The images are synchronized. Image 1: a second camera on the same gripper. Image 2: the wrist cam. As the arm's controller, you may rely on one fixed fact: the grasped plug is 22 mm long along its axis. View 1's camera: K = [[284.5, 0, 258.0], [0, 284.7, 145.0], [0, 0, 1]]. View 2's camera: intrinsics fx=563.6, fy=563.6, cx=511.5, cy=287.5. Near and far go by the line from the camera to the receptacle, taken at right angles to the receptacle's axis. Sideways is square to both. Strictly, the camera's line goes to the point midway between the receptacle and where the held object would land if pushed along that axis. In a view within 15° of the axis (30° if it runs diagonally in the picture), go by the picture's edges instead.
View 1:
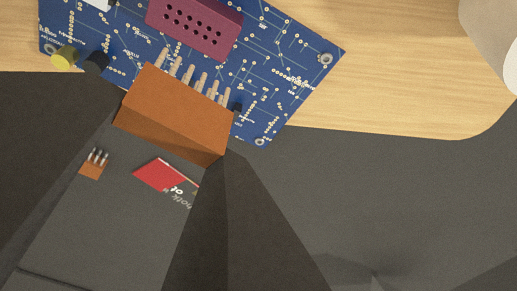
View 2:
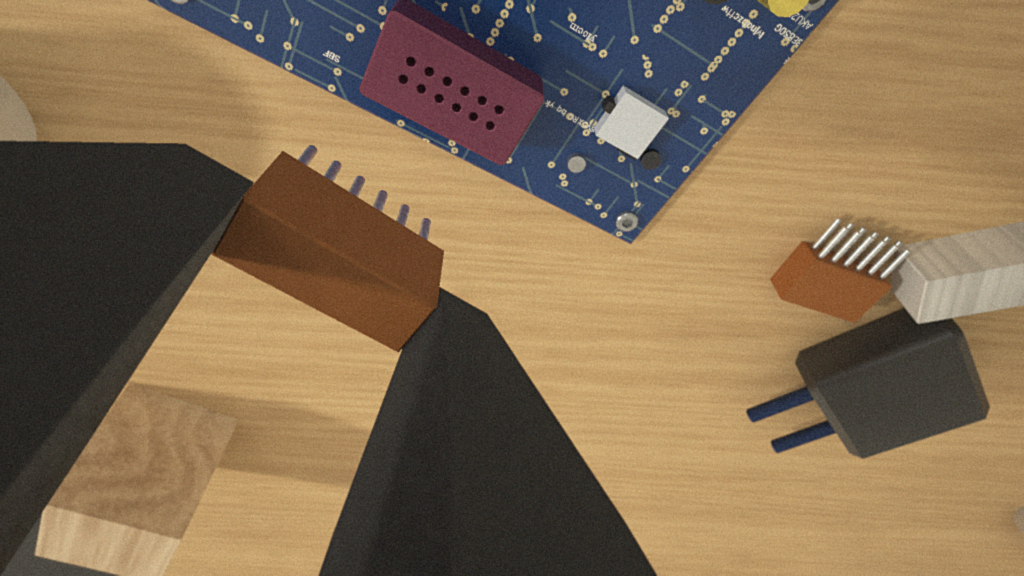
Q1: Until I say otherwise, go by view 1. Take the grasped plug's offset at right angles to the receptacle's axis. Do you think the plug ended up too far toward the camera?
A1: Yes
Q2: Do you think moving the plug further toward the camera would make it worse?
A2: Yes
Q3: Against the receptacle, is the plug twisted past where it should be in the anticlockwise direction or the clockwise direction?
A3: clockwise
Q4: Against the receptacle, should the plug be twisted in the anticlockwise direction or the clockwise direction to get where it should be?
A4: anticlockwise
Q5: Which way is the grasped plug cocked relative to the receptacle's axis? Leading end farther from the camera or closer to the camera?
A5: Closer
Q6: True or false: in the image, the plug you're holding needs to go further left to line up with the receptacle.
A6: True
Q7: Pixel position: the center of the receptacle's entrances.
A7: (192, 25)
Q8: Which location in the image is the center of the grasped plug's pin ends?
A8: (195, 74)
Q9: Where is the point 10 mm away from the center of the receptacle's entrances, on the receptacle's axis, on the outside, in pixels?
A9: (185, 38)
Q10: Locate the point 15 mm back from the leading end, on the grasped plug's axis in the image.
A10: (178, 117)
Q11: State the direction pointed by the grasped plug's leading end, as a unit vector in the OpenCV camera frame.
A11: [0.12, -0.78, 0.62]
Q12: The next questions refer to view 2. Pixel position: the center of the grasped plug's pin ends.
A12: (365, 197)
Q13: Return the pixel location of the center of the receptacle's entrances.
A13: (451, 95)
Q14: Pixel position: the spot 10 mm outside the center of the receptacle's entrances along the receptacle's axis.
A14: (445, 117)
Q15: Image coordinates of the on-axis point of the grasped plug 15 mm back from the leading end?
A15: (341, 251)
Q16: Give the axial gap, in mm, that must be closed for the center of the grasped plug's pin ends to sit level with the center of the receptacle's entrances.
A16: 33.3 mm
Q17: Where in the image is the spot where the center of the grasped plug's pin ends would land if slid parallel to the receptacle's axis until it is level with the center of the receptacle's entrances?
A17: (404, 103)
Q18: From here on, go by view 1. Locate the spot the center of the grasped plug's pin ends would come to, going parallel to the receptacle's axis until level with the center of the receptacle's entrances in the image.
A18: (217, 21)
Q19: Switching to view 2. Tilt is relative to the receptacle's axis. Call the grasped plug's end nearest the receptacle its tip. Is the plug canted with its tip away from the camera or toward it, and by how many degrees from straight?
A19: Tip away from the camera, 6.8°
